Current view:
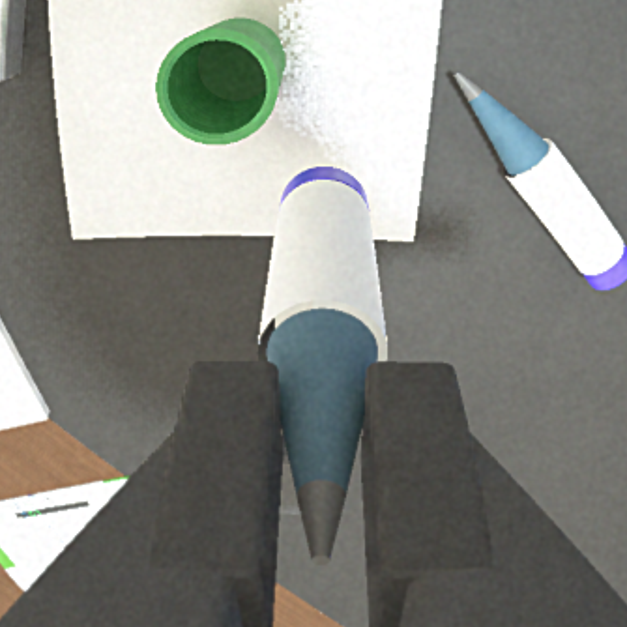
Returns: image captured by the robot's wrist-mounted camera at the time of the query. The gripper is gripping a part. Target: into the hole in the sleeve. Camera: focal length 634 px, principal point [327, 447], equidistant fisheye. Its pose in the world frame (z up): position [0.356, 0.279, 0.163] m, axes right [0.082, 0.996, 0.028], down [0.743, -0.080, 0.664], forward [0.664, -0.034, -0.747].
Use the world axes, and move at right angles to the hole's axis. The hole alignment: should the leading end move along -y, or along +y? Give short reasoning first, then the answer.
Move right ≈ -22.0 mm, along [0.08, 1.00, 0.00]
Move down in the image ≈ -23.6 mm, along [1.00, -0.08, 0.00]
y: -22.0 × 1.0 + -23.6 × -0.08 = -20.1 mm
Final answer: -y
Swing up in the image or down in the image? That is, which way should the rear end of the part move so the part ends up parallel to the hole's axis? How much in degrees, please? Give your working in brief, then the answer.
Leading end at [324, 204]
50 mm back along its center line: [322, 348]
If it were straight, that would be at [332, 328]
The difference has a component of 19.6 px down in the image
At about 6.15 px/mm, that's 19.6 / 6.15 = 3.2 mm
Its rear end leans asin(3.2 / 50) = 4° that way, so its leading end points up in the image
Final answer: 4° up
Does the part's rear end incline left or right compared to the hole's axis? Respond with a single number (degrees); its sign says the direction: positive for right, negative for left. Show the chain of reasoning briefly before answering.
Leading end at [324, 204]
50 mm back along its center line: [322, 348]
If it were straight, that would be at [332, 328]
The difference has a component of 10.1 px left
At about 7.27 px/mm, that's 10.1 / 7.27 = 1.4 mm
Its rear end leans asin(1.4 / 50) = 2° that way, so its leading end points right
Final answer: -2
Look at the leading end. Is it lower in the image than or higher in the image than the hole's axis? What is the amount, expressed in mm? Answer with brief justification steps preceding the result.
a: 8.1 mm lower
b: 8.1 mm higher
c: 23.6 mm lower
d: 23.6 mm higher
Leading end at [324, 204], hole at [216, 88]
Gap along the axis ≈ 11.3 mm
Pushed straight in, it lands at [323, 187]
Its miss has a component of 103.9 px down in the image
Scale that way ≈ 4.41 px/mm
Offset = 103.9 / 4.41 = 23.6 mm
Final answer: c
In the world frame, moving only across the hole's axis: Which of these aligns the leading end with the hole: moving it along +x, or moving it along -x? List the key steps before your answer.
Move right ≈ -22.0 mm, along [0.08, 1.00, 0.00]
Move down in the image ≈ -23.6 mm, along [1.00, -0.08, 0.00]
x: -22.0 × 0.08 + -23.6 × 1.0 = -25.4 mm
Final answer: -x
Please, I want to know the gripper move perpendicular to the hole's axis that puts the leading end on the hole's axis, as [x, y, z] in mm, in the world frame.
[-25.3, -20.0, 0.0]
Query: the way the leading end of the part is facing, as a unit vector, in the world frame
[-0.06, 0.03, -1.00]
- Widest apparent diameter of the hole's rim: 100 px
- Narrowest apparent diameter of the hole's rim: 94 px
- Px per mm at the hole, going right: 4.8
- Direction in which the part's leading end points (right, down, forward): [0.00, -0.71, 0.70]
